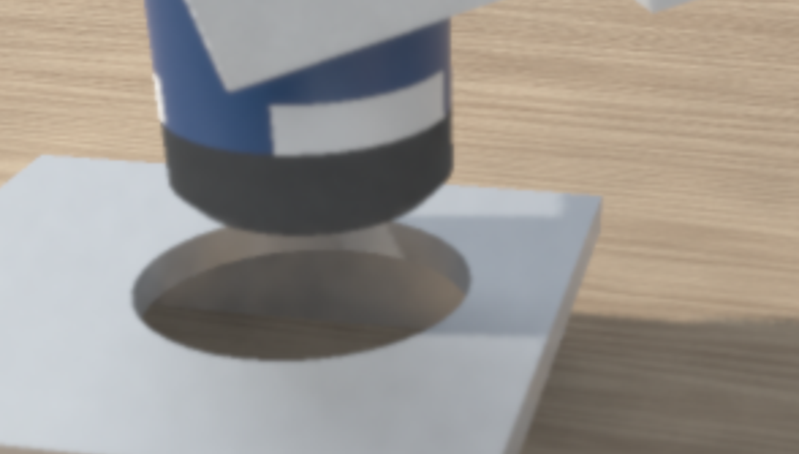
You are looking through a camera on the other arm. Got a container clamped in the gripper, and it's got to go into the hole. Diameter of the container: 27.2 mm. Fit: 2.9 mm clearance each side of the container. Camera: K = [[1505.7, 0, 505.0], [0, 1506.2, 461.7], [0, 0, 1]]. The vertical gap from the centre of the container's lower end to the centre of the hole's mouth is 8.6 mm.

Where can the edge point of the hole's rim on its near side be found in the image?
(308, 360)

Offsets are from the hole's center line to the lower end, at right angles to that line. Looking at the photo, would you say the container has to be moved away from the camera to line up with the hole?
No

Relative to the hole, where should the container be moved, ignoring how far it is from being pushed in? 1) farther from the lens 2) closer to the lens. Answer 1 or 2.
2

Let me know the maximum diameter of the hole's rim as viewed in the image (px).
340 px

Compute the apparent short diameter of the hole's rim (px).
146 px

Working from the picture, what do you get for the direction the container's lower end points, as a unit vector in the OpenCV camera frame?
[0.00, 0.84, 0.54]

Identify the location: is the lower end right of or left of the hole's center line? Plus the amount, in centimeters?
Right, 0.17 cm

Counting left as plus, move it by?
1.7 mm

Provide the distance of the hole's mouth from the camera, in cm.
15.0 cm

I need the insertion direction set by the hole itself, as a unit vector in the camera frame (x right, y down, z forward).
[0.00, 0.84, 0.54]

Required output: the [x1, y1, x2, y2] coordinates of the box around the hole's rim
[131, 214, 470, 361]

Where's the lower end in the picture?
(313, 187)

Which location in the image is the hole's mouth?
(303, 280)

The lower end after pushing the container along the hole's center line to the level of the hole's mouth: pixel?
(319, 268)
